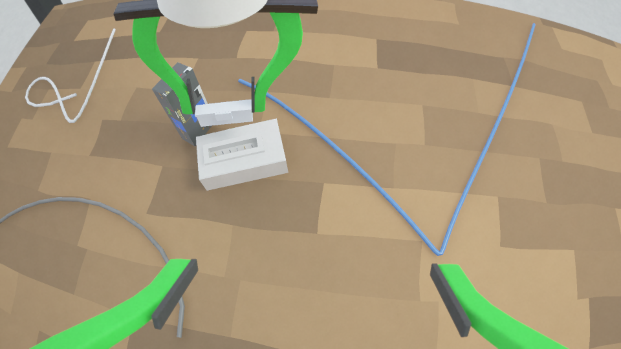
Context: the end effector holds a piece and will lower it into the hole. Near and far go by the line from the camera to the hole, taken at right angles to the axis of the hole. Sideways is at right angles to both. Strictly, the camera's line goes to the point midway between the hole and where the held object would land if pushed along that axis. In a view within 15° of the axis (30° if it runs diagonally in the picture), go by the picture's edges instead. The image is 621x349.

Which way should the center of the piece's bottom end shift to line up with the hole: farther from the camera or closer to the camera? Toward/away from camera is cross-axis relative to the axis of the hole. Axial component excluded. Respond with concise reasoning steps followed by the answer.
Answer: Bottom at [226, 119], hole at [232, 147]
Gap along the axis ≈ 23.4 mm
Pushed straight in, it lands at [233, 136]
Its miss has a component of 9.8 px farther from the camera
Scale that way ≈ 1.04 px/mm
Offset = 9.8 / 1.04 = 9.4 mm
Answer: Closer
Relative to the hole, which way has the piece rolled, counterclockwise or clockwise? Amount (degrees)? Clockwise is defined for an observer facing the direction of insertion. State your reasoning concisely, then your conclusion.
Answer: Across its bottom, its midline runs from [201, 122] to [252, 117]
Matched to the hole, that would run from [201, 124] to [252, 114]
So it's rolled about 7° clockwise
Answer: Clockwise, 7°
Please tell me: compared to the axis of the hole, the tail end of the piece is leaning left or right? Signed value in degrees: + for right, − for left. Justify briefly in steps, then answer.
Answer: Bottom at [226, 119]
10 mm back along its center line: [224, 111]
If it were straight, that would be at [223, 111]
The difference has a component of 0.7 px right
At about 1.39 px/mm, that's 0.7 / 1.39 = 0.5 mm
Its tail end leans asin(0.5 / 10) = 3° that way, so its bottom points left
Answer: 3
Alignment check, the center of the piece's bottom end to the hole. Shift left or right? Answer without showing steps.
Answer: Left
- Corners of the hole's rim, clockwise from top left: [208, 148], [256, 137], [258, 146], [209, 158]
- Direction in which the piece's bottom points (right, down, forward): [-0.01, 0.47, 0.88]
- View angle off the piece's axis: 38°
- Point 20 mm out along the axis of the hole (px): [226, 133]
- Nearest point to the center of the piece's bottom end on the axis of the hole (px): [225, 131]
